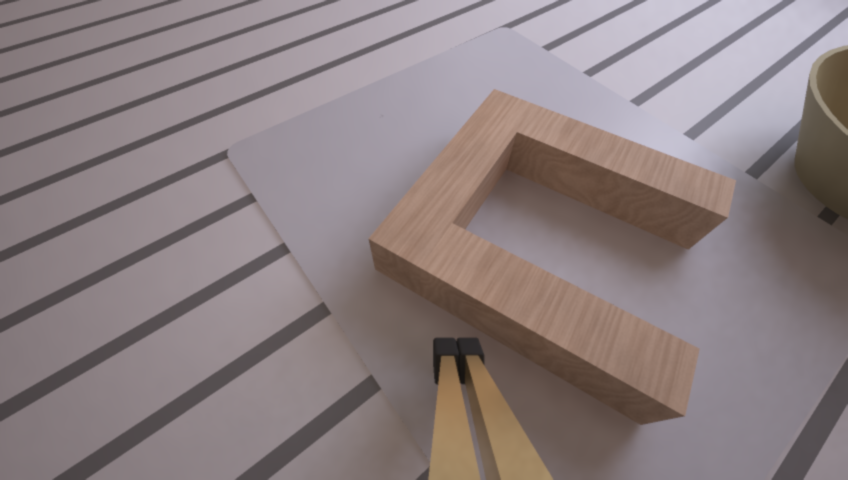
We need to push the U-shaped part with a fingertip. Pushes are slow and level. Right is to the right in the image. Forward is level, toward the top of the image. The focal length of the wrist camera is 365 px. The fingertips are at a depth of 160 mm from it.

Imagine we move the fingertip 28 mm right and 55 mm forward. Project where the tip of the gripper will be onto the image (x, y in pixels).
(505, 244)

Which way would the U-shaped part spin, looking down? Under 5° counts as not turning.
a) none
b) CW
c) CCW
a
